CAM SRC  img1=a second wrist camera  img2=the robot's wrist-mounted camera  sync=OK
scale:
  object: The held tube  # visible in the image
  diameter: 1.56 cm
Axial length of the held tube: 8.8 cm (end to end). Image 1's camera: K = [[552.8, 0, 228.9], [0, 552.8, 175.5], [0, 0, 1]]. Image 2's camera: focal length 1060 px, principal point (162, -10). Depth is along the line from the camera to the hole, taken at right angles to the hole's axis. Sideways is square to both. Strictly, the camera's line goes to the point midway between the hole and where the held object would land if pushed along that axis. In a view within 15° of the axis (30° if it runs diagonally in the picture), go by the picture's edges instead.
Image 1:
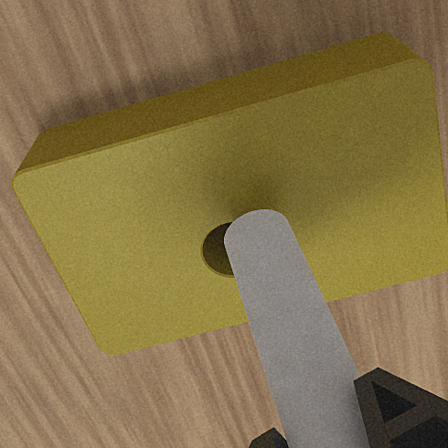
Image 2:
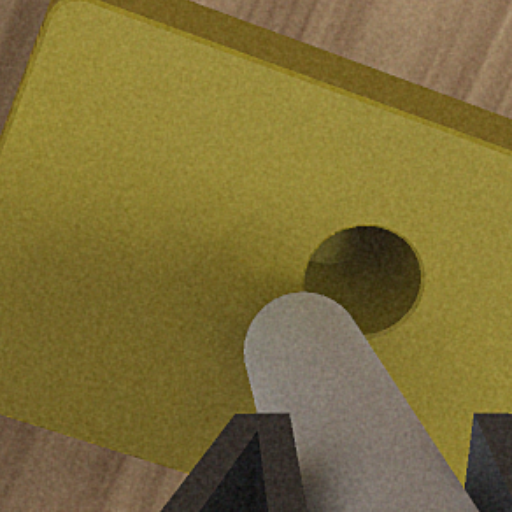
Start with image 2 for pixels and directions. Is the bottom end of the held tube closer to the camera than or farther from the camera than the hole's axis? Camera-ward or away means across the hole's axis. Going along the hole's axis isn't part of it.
farther

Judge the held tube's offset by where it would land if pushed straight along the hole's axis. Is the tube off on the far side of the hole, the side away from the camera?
Yes

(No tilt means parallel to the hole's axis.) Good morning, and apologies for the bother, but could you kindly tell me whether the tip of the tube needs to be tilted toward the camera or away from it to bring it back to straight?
Toward

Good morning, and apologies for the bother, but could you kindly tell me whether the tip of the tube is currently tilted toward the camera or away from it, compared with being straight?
Away
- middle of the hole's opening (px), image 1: (234, 250)
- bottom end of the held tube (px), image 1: (257, 235)
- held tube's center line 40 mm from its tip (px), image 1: (318, 392)
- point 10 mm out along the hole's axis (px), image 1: (237, 275)
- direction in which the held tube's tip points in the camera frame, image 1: [-0.23, -0.60, 0.77]
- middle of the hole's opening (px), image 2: (363, 282)
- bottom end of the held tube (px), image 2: (303, 352)
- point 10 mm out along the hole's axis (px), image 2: (380, 319)
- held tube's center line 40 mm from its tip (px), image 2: (360, 482)
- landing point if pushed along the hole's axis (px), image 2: (293, 319)
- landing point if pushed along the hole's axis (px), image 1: (253, 215)

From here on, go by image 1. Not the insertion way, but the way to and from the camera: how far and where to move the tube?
9.4 mm farther from the camera
